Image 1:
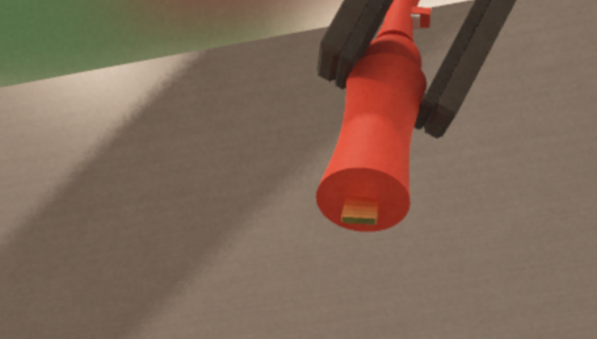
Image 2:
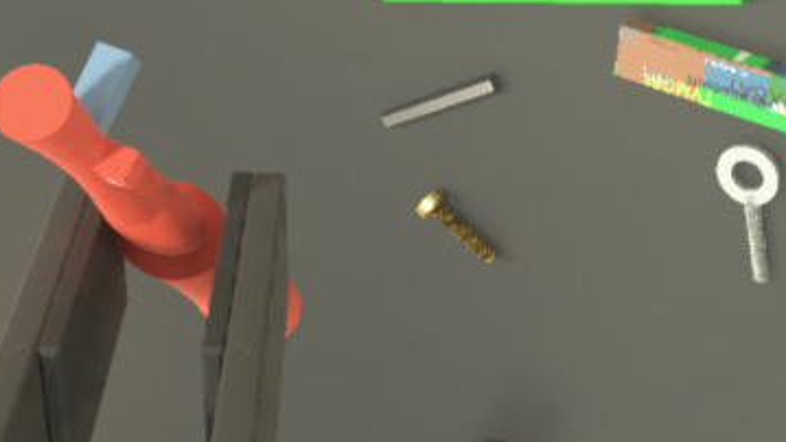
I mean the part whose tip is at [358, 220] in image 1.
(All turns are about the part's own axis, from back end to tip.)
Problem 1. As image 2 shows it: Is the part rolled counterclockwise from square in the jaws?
No

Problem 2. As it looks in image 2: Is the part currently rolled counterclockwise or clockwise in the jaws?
Clockwise

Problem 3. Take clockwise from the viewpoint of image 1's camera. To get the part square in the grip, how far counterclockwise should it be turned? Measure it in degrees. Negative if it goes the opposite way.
-22.9

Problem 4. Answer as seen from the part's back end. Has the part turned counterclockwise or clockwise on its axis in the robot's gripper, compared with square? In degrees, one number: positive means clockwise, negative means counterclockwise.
22.9

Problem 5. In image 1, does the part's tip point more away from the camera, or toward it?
Toward
